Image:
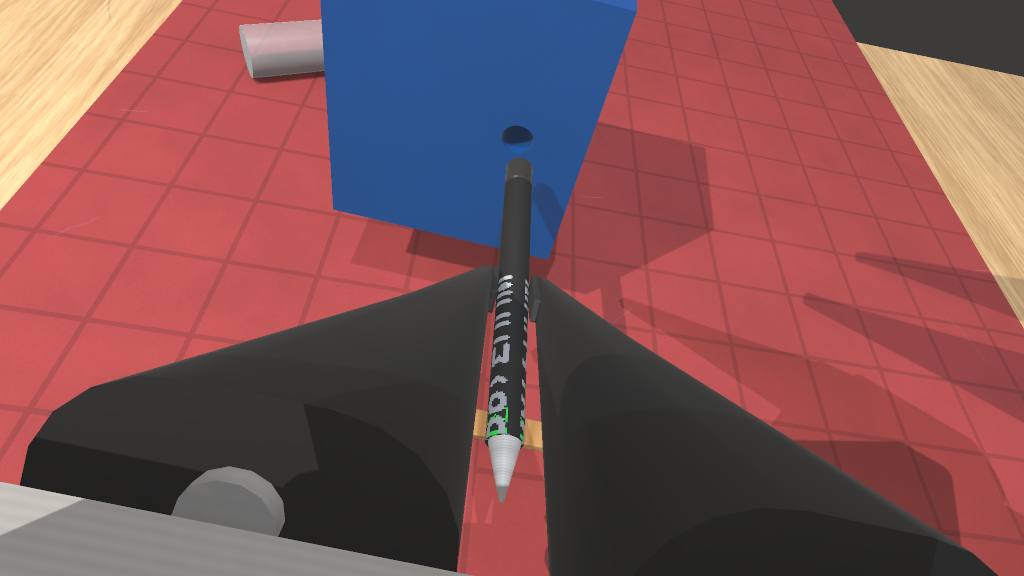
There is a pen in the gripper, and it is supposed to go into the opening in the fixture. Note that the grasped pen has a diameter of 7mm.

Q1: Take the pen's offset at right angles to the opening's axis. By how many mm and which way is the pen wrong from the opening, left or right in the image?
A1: 2 mm right

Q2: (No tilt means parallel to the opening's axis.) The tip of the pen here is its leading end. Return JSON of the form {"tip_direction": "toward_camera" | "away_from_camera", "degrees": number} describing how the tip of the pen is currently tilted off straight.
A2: {"tip_direction": "away_from_camera", "degrees": 3}

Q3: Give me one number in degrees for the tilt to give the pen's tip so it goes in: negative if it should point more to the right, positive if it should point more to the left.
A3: -5°

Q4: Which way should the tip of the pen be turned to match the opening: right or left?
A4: Right

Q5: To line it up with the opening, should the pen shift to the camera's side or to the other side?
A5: the camera's side

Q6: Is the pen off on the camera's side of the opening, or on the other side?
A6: the other side
